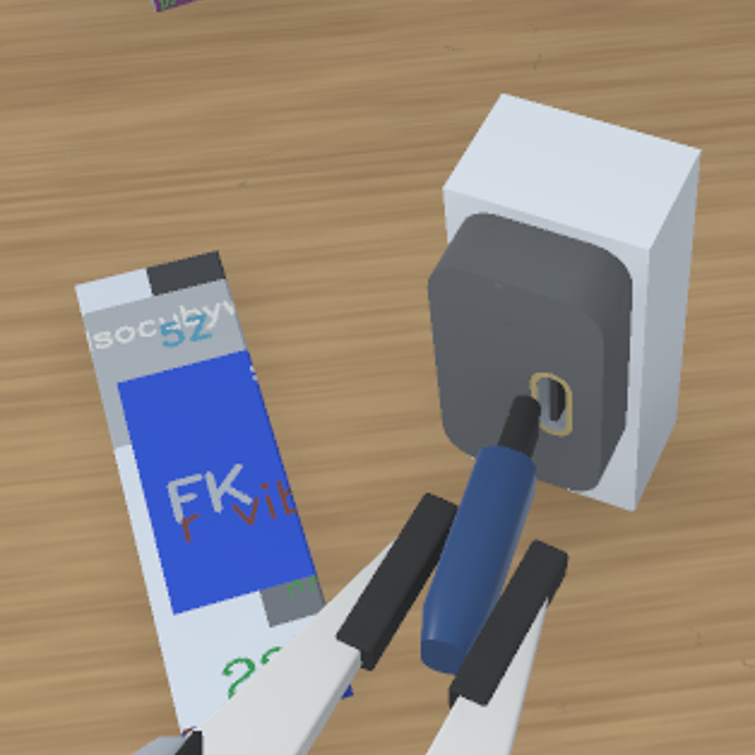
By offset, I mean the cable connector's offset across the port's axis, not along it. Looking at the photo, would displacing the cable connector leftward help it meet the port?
No
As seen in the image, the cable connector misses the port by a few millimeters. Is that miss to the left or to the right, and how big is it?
To the left, 2.8 mm
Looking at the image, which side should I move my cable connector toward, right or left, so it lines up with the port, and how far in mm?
Right, 2.8 mm
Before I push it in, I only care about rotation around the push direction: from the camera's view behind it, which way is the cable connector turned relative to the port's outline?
Clockwise
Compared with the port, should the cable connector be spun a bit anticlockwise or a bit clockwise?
anticlockwise
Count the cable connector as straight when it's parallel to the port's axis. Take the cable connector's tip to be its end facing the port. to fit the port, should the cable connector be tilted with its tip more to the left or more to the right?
right
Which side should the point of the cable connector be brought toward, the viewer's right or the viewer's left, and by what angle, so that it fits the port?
The viewer's right, 7°
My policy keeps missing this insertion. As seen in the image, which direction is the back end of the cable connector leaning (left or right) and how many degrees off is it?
Right, 7 degrees
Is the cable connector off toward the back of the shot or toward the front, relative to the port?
Toward the back
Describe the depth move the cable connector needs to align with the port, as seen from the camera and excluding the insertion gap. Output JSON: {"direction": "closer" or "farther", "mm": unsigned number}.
{"direction": "closer", "mm": 6.7}
